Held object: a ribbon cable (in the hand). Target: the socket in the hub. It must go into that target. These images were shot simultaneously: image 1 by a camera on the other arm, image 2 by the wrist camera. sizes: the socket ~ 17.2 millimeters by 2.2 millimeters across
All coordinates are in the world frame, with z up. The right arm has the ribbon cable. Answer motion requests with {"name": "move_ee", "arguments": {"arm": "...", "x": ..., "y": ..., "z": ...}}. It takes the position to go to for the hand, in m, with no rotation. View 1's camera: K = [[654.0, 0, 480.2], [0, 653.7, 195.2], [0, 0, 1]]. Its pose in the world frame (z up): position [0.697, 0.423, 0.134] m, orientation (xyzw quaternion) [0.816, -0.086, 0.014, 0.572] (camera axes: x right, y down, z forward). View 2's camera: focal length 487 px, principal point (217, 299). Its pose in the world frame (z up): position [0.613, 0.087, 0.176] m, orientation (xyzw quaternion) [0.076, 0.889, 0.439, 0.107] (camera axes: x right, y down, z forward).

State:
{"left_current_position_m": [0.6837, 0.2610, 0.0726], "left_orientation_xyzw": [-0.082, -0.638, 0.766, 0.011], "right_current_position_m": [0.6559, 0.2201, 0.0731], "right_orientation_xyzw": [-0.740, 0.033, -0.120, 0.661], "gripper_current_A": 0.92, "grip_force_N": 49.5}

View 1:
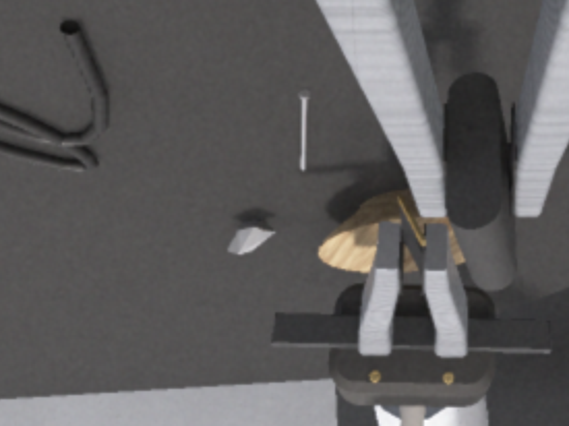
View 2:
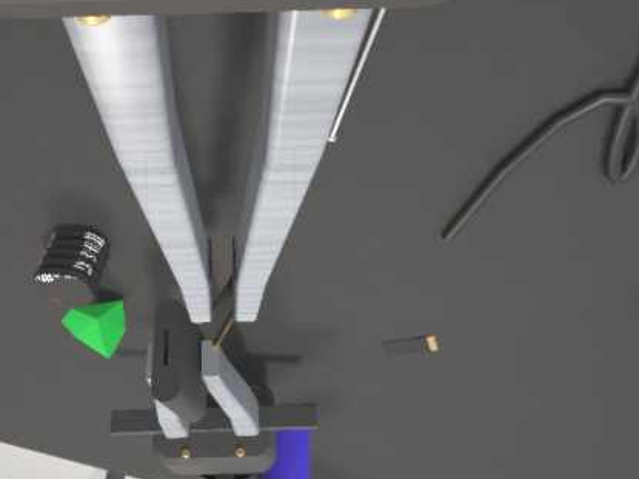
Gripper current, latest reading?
0.92 A
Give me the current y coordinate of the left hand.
0.2610 m
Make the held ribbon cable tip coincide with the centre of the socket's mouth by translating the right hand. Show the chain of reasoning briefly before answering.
Now at [0.6559, 0.2201, 0.0731]
Move by [0.0246, 0.0022, 0.0033]
x: 0.6559 + 0.0246 = 0.6805
y: 0.2201 + 0.0022 = 0.2223
z: 0.0731 + 0.0033 = 0.0764
Answer: {"name": "move_ee", "arguments": {"arm": "right", "x": 0.6805, "y": 0.2223, "z": 0.0764}}
